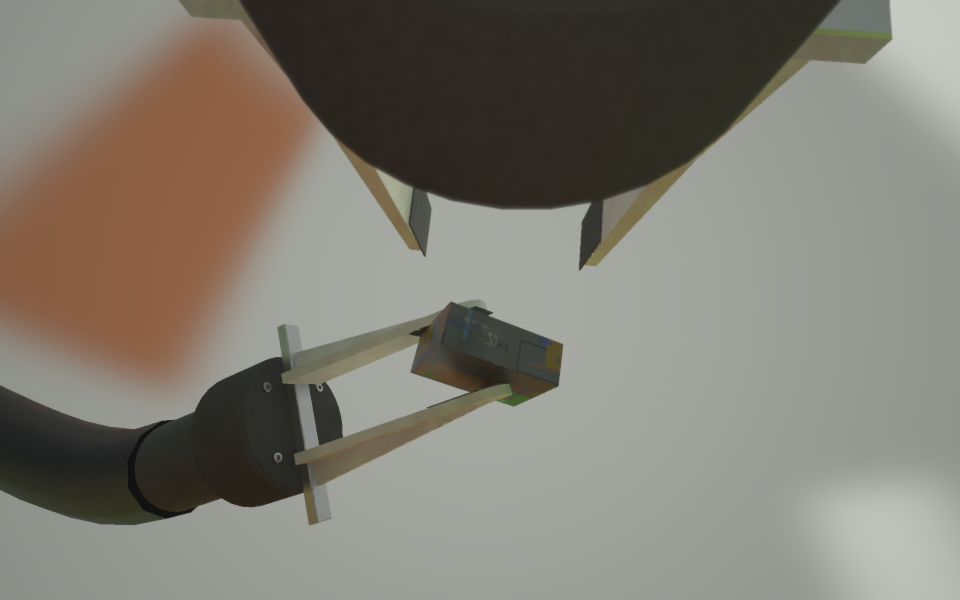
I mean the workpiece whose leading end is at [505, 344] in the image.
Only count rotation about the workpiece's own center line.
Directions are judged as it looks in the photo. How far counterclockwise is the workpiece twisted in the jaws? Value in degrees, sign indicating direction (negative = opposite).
-28.8

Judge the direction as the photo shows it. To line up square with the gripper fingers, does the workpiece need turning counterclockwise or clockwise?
counterclockwise

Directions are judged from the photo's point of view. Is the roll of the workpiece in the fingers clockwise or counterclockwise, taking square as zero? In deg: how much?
clockwise, 28.8°

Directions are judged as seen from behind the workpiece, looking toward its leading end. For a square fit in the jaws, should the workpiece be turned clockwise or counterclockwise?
clockwise
